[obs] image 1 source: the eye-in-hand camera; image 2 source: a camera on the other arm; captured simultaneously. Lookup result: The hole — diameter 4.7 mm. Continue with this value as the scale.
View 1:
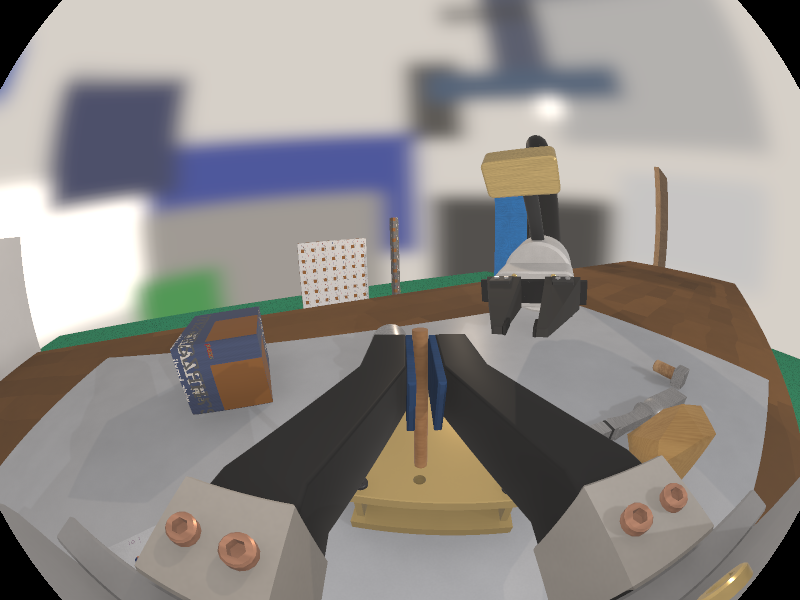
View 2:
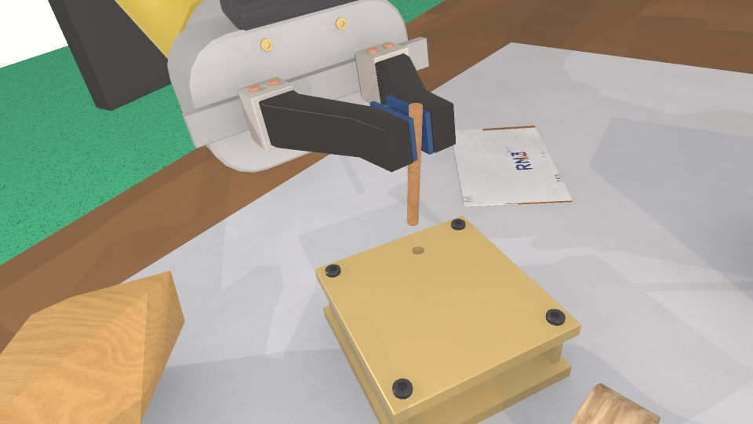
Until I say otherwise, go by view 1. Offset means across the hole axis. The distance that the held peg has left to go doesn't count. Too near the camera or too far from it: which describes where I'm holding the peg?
Too near the camera.
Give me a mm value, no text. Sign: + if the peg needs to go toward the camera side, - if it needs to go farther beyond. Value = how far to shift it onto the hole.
-2.5
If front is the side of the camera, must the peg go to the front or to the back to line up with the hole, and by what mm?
To the back, 2.5 mm.
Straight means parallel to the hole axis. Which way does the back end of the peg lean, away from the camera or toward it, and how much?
Away from the camera, 6 degrees.
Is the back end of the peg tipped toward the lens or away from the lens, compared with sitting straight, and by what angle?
Away from the lens, 6°
